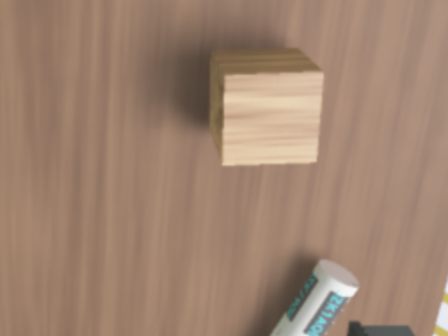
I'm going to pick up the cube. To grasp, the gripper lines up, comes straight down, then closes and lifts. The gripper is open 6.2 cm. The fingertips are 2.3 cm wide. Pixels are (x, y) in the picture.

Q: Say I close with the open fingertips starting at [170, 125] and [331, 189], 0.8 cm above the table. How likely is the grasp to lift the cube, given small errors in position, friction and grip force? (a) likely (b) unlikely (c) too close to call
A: b
